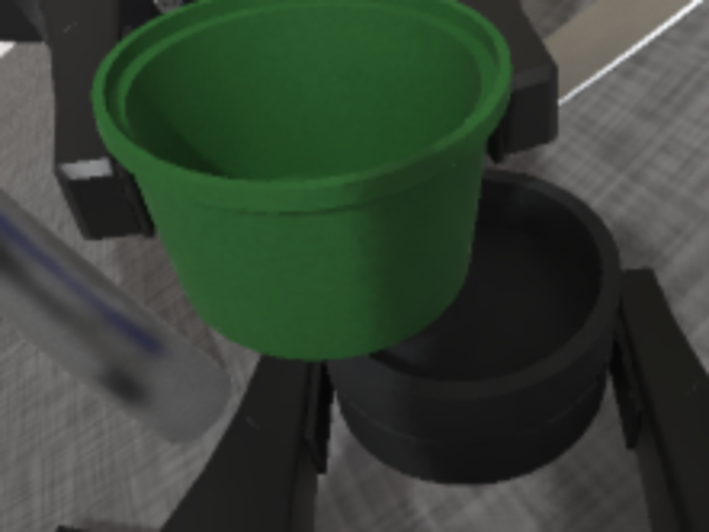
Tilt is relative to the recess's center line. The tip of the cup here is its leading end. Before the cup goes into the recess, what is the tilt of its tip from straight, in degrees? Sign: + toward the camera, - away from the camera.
+6.2°

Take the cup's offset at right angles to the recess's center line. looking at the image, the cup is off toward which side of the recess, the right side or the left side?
the left side

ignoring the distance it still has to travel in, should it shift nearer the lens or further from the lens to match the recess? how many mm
further from the lens, 4.5 mm

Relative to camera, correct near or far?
Far

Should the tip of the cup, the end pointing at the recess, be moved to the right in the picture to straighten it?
Yes

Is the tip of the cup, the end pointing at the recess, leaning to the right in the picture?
No
